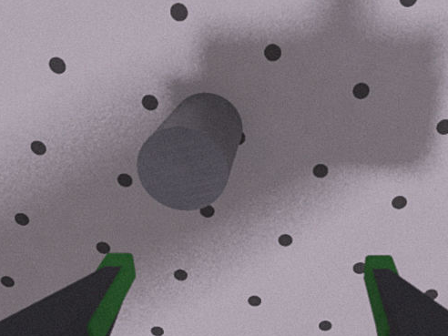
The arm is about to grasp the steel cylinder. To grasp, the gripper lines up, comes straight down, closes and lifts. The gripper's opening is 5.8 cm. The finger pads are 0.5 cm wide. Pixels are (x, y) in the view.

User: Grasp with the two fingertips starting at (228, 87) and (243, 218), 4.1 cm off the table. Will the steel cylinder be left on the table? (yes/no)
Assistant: yes
